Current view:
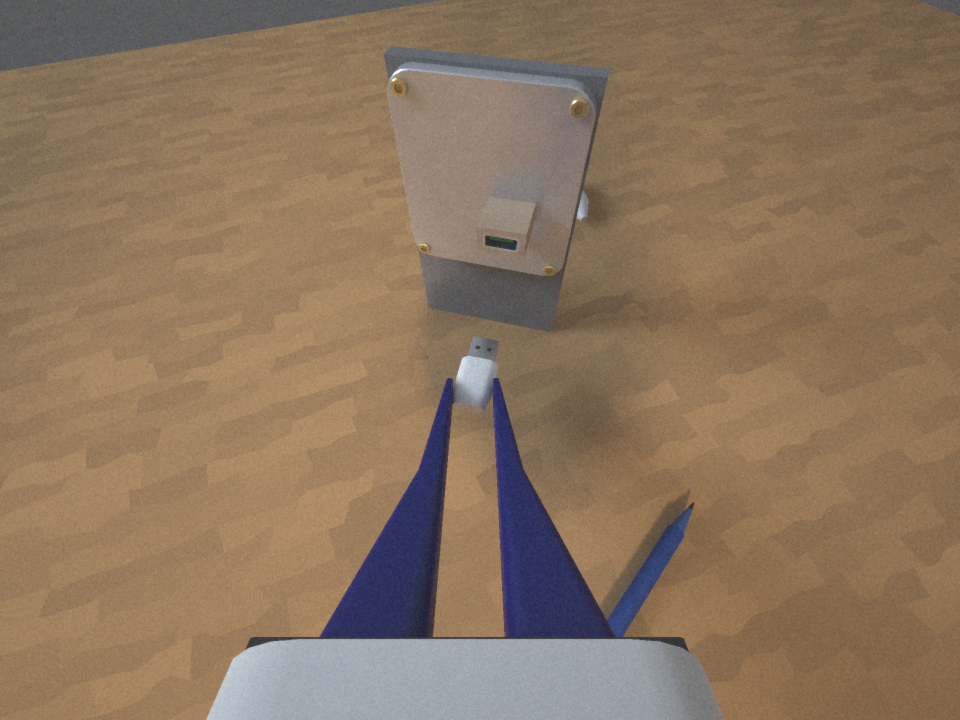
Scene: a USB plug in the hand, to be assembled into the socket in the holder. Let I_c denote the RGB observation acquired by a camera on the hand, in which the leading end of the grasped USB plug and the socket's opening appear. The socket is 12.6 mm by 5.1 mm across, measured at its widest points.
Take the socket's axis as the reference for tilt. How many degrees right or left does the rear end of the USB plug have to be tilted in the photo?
2° left.
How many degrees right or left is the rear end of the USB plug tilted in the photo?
2° right.
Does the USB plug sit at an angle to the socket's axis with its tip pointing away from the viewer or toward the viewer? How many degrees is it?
0 degrees
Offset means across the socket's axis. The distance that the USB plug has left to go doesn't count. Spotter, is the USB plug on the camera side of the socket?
No
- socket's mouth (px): (500, 242)
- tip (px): (486, 341)
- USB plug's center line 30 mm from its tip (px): (470, 398)
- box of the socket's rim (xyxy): [485, 235, 517, 250]
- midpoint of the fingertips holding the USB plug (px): (472, 386)
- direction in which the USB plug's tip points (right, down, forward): [0.23, -0.83, 0.51]
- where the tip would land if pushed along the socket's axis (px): (494, 314)
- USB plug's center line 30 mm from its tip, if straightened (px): (468, 397)
